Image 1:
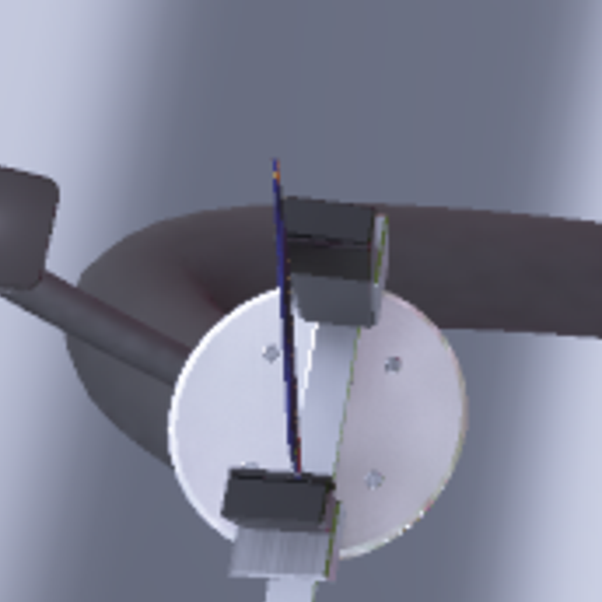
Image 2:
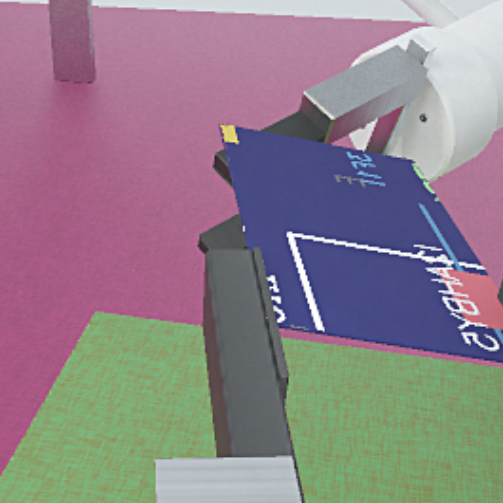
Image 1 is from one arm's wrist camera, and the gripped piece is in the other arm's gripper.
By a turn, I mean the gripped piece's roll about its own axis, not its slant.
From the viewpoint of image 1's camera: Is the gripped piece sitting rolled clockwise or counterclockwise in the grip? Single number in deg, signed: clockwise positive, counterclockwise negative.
-13
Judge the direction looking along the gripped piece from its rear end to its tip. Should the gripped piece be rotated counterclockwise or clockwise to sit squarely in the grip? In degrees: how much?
Counterclockwise, 13°
